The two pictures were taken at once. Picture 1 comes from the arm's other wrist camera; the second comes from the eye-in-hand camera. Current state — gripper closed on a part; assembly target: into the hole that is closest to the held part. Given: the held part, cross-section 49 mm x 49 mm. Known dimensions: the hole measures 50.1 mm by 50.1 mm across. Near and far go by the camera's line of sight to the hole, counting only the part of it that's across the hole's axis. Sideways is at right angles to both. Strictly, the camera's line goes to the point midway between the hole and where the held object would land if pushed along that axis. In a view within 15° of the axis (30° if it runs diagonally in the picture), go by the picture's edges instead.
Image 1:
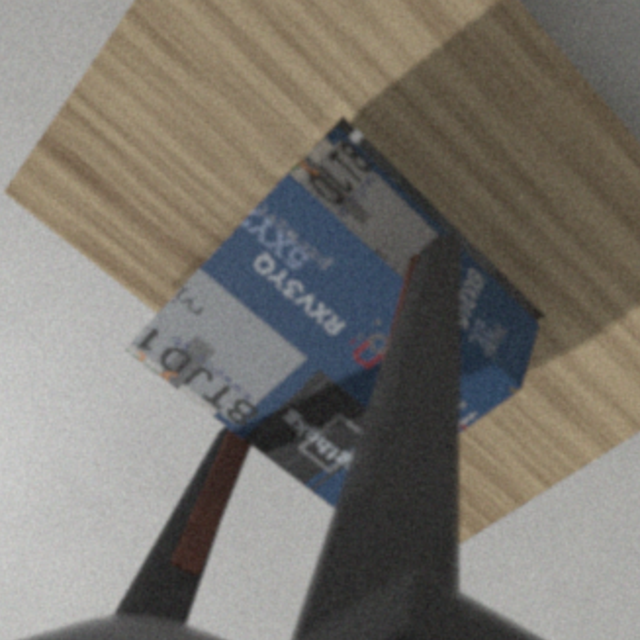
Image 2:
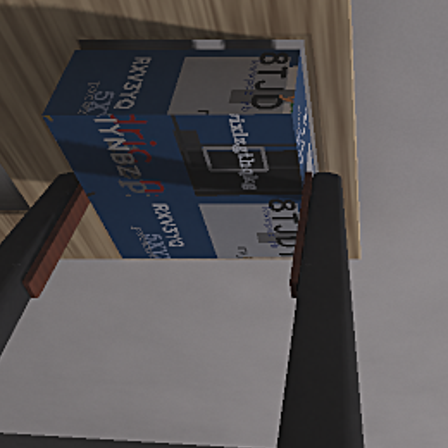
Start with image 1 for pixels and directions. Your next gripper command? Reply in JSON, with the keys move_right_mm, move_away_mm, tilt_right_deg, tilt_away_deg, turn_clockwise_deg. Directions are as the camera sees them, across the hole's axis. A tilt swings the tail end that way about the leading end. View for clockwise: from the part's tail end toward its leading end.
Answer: {"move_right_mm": 0.0, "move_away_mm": 0.0, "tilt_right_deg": 0, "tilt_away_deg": 0, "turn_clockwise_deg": 0}
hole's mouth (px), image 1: [362, 302]
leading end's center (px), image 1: [359, 307]
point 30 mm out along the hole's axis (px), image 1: [305, 391]
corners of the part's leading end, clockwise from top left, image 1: [337, 125], [539, 324], [376, 447], [184, 290]
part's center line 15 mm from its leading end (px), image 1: [332, 349]
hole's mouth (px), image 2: [212, 126]
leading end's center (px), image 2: [211, 131]
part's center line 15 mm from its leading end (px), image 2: [200, 176]
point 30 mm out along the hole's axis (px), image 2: [189, 219]
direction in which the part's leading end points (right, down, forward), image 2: [-0.01, -0.77, 0.64]
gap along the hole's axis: 2.0 mm
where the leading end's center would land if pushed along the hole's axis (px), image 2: [212, 126]
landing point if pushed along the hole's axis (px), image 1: [362, 302]
